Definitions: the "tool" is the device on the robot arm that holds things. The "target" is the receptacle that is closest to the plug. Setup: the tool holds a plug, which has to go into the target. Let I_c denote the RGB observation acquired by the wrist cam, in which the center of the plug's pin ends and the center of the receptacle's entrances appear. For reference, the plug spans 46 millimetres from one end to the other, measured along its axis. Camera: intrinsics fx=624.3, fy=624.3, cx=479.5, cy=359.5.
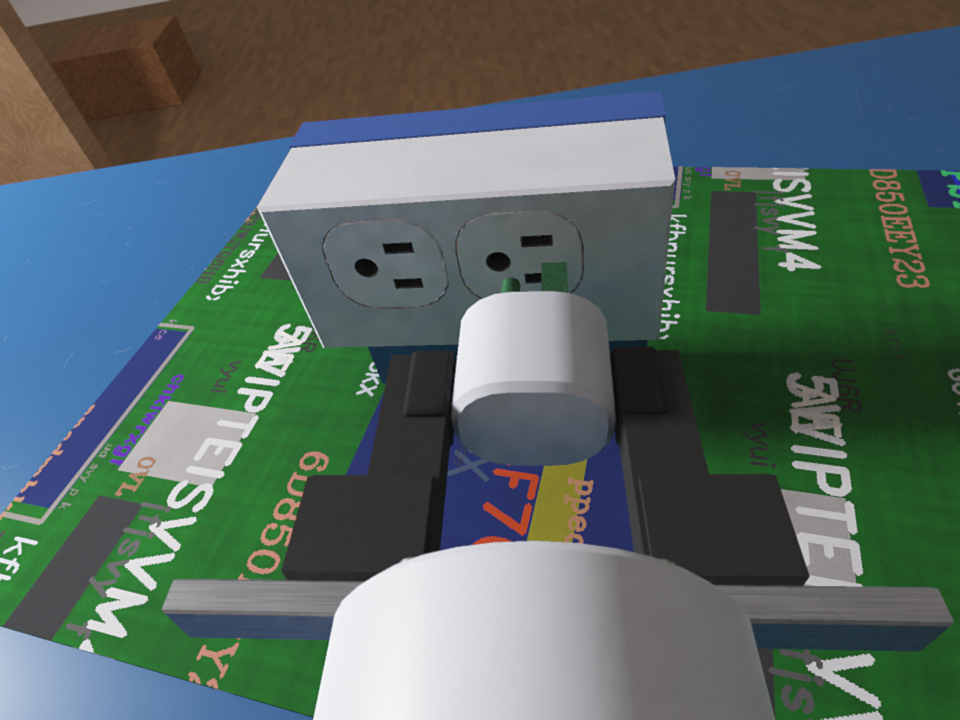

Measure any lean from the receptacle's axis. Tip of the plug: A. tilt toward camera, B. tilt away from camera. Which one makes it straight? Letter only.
B
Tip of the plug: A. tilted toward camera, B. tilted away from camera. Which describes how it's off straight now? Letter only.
A
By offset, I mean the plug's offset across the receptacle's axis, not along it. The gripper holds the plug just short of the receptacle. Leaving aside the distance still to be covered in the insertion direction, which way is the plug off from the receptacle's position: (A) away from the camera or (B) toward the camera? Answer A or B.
B
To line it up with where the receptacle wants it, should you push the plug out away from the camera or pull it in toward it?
Push out
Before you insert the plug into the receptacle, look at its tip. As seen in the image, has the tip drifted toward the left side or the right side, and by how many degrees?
The left side, 2.3 degrees
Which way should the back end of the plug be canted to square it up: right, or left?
It should be canted left.
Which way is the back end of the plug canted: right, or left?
It's canted right.
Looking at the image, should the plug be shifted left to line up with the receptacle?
Yes
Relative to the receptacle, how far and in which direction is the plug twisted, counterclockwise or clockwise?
It's twisted 3.7° clockwise.
